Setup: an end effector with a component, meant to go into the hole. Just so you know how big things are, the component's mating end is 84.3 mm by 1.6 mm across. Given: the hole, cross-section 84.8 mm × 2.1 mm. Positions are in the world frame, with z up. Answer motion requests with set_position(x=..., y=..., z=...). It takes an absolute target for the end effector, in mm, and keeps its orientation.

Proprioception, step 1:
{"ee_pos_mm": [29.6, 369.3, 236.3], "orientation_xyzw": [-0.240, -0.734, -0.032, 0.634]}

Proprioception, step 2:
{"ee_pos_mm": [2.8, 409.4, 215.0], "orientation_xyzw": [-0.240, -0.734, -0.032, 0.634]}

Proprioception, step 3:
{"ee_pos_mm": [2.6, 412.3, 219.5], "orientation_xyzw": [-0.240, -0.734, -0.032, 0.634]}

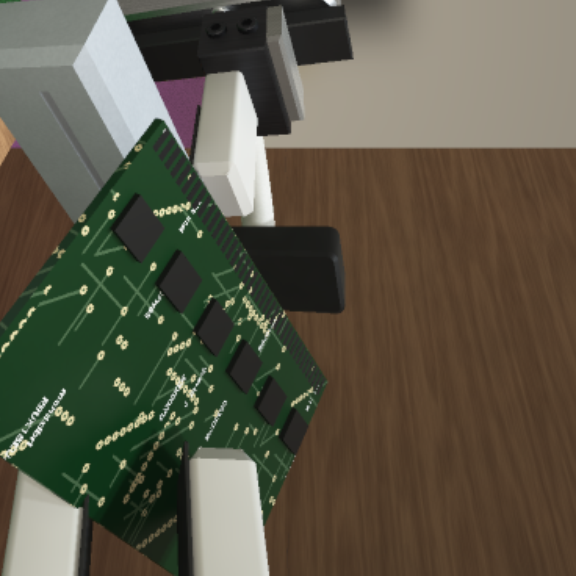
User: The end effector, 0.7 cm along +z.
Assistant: set_position(x=2.6, y=412.3, z=226.5)
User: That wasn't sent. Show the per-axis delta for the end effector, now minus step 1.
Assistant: [-27.0, 43.0, -16.8]
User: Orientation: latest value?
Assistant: [-0.240, -0.734, -0.032, 0.634]
